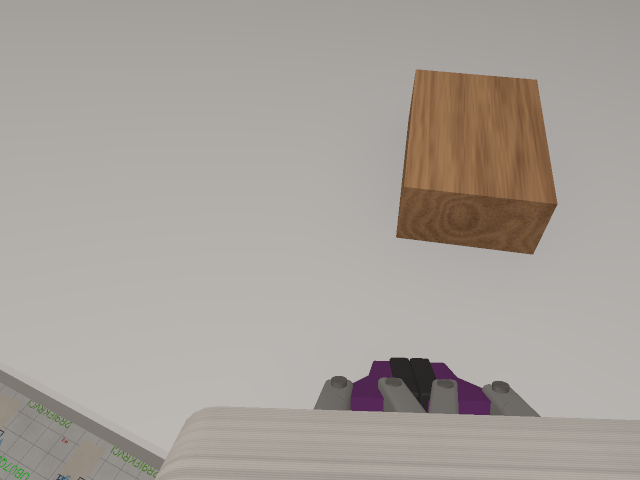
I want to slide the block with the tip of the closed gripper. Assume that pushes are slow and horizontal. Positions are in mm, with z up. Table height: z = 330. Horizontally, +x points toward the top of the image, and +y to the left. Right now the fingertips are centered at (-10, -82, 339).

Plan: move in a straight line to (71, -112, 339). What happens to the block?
It slides along with almost no turn.

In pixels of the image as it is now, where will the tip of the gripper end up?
(457, 196)

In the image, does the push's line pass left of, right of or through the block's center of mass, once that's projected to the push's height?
Through it
